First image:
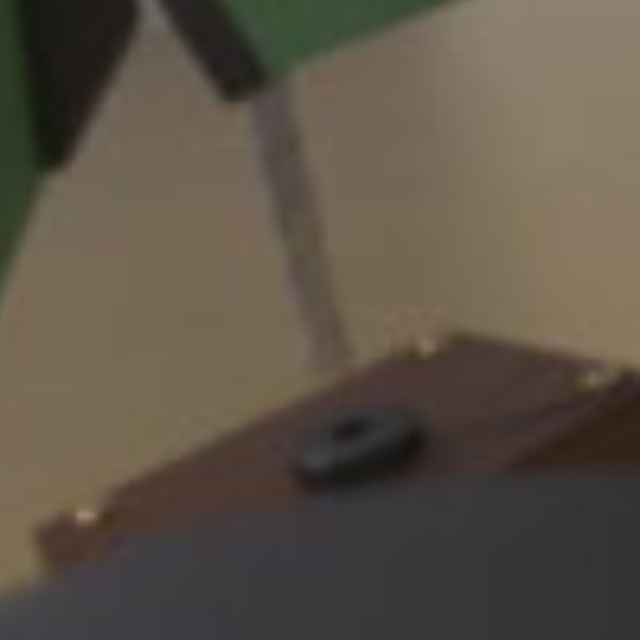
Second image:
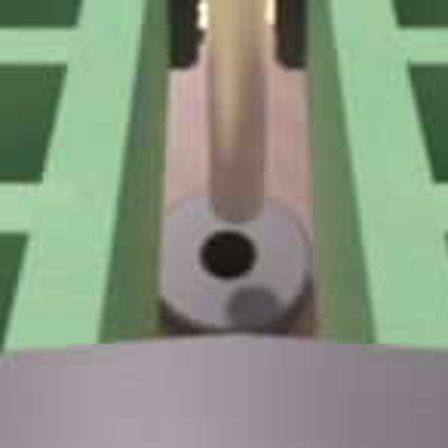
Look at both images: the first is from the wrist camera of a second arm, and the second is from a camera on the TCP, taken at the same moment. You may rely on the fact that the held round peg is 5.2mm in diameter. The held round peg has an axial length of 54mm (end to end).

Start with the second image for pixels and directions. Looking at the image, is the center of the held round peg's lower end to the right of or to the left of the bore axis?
right
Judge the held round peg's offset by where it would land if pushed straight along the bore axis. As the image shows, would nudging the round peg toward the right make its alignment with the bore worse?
Yes
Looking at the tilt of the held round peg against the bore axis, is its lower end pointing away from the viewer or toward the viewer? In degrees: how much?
0°
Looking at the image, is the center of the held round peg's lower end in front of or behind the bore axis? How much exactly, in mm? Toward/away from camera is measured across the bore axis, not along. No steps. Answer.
behind, 1.2 mm
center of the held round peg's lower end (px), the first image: (331, 369)
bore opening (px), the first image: (353, 429)
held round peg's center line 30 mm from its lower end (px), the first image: (273, 121)
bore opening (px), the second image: (228, 254)
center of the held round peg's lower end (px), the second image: (237, 200)
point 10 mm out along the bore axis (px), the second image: (227, 194)
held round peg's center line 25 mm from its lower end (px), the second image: (237, 28)
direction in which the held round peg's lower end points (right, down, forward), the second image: [0.00, 0.72, 0.69]
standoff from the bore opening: 7.2 mm
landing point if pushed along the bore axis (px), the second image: (237, 244)
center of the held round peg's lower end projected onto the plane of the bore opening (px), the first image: (345, 428)
